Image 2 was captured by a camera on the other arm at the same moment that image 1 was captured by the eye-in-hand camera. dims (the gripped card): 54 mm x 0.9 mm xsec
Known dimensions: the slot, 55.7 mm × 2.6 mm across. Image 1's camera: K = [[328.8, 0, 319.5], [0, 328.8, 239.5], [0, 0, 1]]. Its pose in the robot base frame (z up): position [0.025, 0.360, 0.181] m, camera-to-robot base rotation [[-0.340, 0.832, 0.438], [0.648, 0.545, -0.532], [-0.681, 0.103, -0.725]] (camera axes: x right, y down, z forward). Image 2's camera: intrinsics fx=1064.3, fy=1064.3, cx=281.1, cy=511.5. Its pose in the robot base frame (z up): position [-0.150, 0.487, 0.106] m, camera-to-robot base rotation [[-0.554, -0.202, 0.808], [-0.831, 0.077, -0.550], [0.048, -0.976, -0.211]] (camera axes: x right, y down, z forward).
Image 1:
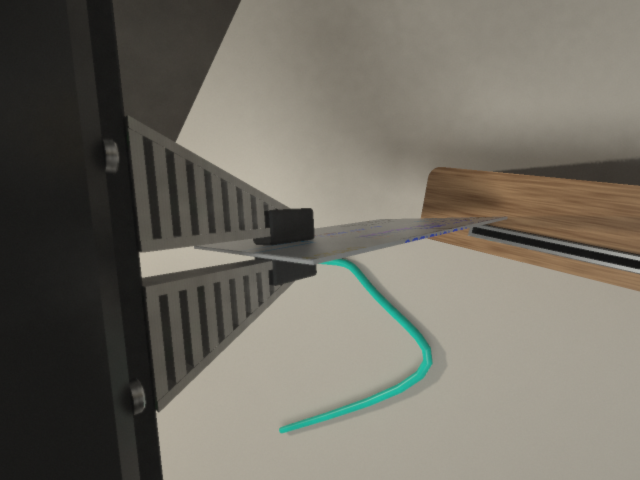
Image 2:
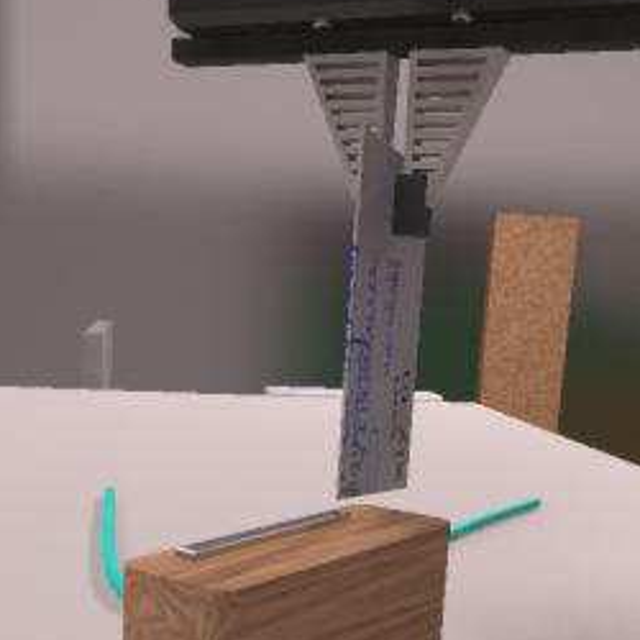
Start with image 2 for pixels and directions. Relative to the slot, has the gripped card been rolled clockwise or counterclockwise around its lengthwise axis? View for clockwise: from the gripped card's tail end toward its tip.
counterclockwise
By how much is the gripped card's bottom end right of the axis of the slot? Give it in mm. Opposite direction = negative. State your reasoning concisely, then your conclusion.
Tip at (374, 493), slot at (270, 528)
Gap along the axis ≈ 2.9 mm
Pushed straight in, it lands at (373, 504)
Its miss has a component of 100.9 px right
Scale that way ≈ 4.1 px/mm
Offset = 100.9 / 4.1 = 24.6 mm
Answer: 24.6
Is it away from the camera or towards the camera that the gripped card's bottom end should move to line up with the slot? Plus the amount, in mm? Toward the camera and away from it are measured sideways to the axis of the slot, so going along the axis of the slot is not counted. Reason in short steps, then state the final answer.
Tip at (374, 493), slot at (270, 528)
Gap along the axis ≈ 2.9 mm
Pushed straight in, it lands at (373, 504)
Its miss has a component of 29.5 px away from the camera
Scale that way ≈ 0.87 px/mm
Offset = 29.5 / 0.87 = 33.9 mm
Answer: 33.9 mm towards
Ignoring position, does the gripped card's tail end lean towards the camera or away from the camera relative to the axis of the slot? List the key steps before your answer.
If it were straight, the gripped card would be seen about 79° from end-on
It's seen about 85° from end-on
Its tail end leans 85 - 79 = 6° away from the camera, so its tip points towards the camera
Answer: away
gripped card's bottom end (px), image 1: (434, 219)
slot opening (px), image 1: (560, 248)
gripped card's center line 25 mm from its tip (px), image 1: (396, 225)
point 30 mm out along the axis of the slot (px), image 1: (542, 262)
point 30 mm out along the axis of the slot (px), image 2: (277, 397)
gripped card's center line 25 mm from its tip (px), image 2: (381, 396)
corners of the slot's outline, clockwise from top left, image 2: (185, 547), (334, 510), (342, 512), (194, 549)
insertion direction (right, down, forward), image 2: [-0.05, 0.98, 0.21]
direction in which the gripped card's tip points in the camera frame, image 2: [-0.06, 0.99, 0.11]
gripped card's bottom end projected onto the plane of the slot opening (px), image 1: (437, 218)
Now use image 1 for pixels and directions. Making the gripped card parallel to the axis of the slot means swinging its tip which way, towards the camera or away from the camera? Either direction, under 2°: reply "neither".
away
